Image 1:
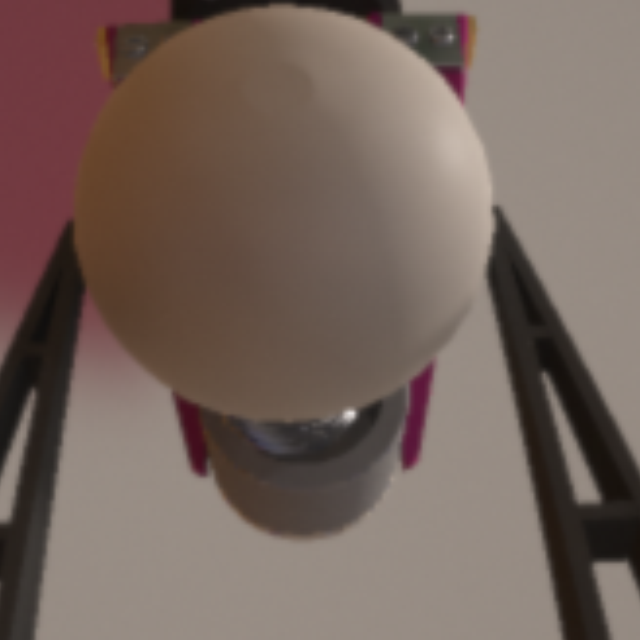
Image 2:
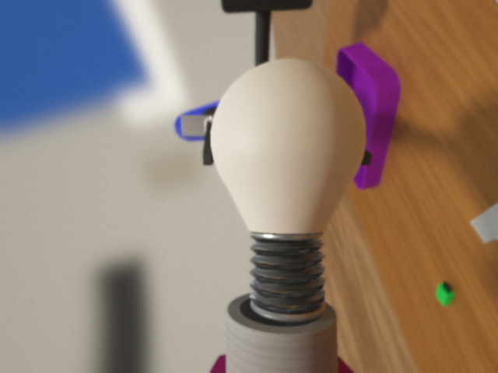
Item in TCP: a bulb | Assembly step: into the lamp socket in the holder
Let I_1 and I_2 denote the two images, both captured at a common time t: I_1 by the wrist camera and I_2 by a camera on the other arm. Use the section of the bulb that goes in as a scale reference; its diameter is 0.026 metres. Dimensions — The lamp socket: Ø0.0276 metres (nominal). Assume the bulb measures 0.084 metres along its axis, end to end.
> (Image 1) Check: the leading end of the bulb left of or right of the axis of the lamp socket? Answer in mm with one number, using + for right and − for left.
-2.4
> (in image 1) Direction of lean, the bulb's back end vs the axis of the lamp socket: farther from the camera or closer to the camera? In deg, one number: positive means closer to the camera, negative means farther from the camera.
1
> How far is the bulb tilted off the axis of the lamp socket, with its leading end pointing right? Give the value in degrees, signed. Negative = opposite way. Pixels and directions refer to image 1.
0
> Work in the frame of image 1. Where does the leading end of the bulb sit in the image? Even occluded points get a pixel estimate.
(289, 389)
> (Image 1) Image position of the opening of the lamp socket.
(303, 389)
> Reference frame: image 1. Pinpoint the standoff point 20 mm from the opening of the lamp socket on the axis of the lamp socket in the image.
(303, 338)
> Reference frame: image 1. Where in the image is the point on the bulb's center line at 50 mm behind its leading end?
(284, 243)
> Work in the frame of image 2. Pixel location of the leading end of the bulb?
(287, 306)
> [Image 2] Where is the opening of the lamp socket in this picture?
(280, 307)
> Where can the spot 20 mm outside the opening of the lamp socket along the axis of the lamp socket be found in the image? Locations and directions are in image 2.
(279, 248)
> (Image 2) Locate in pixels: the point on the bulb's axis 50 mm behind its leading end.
(285, 161)
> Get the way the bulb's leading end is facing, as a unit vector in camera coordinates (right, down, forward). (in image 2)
[0.00, 1.00, -0.08]
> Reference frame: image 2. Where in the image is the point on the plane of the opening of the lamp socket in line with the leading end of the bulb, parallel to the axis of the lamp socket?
(287, 307)
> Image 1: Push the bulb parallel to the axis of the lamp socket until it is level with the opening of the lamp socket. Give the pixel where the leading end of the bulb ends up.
(289, 389)
